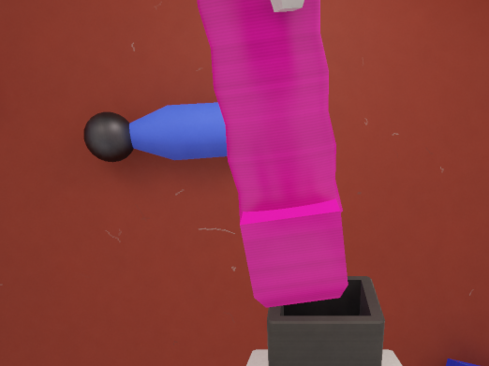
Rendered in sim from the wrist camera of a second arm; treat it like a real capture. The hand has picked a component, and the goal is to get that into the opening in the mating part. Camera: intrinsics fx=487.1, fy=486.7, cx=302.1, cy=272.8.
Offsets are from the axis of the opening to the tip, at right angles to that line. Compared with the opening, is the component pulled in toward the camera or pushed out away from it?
Pulled in
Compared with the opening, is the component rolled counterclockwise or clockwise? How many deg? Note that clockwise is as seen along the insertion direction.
Counterclockwise, 2°
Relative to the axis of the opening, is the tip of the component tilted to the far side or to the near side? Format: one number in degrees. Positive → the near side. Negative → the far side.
-2
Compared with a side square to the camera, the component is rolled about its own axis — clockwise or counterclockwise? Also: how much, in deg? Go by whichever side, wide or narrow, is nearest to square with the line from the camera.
Clockwise, 1°
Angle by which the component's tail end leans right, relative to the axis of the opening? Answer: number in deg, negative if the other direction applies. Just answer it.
-7
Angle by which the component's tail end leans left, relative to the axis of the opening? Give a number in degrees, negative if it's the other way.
7
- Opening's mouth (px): [323, 296]
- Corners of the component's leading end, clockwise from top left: [267, 276], [332, 267], [339, 297], [266, 307]
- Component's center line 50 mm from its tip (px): [263, 30]
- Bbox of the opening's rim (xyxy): [280, 279, 371, 315]
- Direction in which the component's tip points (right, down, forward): [0.13, 0.90, 0.42]
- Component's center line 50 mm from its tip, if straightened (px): [301, 28]
